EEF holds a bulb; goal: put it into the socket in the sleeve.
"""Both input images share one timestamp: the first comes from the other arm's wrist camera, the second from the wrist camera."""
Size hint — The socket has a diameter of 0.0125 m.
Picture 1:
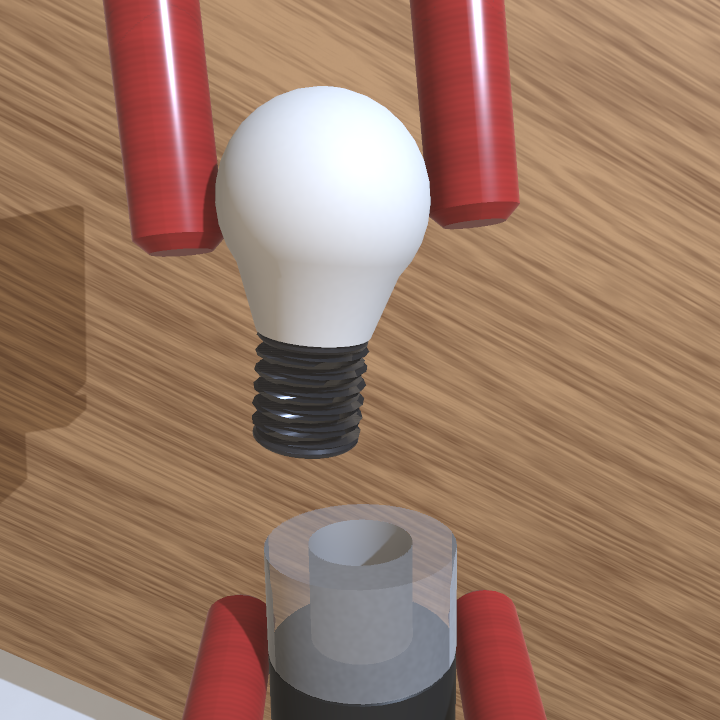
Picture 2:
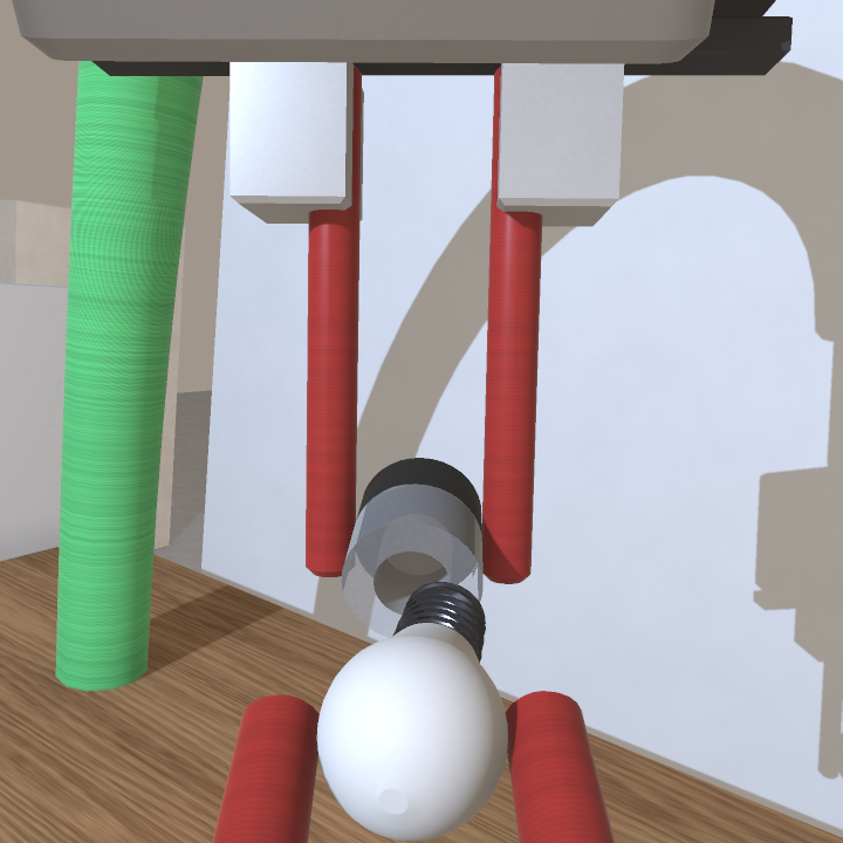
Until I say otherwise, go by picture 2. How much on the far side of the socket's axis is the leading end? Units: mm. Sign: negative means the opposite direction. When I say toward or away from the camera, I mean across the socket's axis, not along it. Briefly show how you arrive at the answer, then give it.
Picture 2: leading end at (445,618), socket at (411,584)
Picture 1: leading end at (305,436), socket at (360,540)
Let g be the gap along the axis, d the offset away from picture 2's camera, and s the offset to the right in picture 2
s ≈ 5.4 mm
In picture 2 it looks 4.0 mm out along the axis: 0.57 g + 0.82 d - 0.03 s = 4.0
In picture 1 it looks 11.1 mm out along the axis: 0.91 g + 0.42 d + 0.03 s = 11.1
Solving: g = 14.2 mm, d = -4.8 mm
Answer: -4.8
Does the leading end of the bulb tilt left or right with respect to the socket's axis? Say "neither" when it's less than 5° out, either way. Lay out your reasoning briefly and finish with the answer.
Leading end at (445,618)
30 mm back along its center line: (404,763)
If it were straight, that would be at (435,795)
The difference has a component of 34.4 px left
At about 9.61 px/mm, that's 34.4 / 9.61 = 3.6 mm
Its rear end leans asin(3.6 / 30) = 7° that way, so its leading end points right
Answer: right
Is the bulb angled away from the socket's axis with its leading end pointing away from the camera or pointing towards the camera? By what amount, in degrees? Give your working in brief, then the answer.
Leading end at (445,618)
30 mm back along its center line: (404,763)
If it were straight, that would be at (435,795)
The difference has a component of 25.5 px towards the camera
At about 7.13 px/mm, that's 25.5 / 7.13 = 3.6 mm
Its rear end leans asin(3.6 / 30) = 7° that way, so its leading end points away from the camera
Answer: 7° away
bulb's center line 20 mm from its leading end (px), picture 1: (319,253)
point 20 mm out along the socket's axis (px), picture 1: (357,377)
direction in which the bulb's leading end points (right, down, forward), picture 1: [-0.09, 0.95, 0.29]
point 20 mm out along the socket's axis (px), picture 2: (401,669)
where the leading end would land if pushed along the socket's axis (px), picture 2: (448,562)
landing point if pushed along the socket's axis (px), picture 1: (309,559)
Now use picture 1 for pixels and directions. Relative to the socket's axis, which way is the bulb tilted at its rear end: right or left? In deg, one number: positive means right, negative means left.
6
